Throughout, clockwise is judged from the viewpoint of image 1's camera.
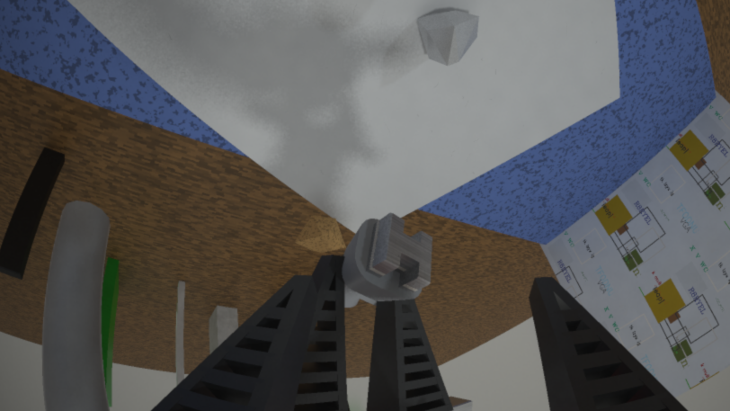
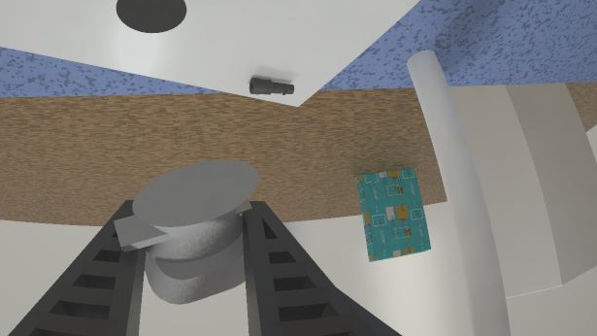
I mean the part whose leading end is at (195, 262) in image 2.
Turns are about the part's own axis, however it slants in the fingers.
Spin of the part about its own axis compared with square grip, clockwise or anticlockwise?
Clockwise
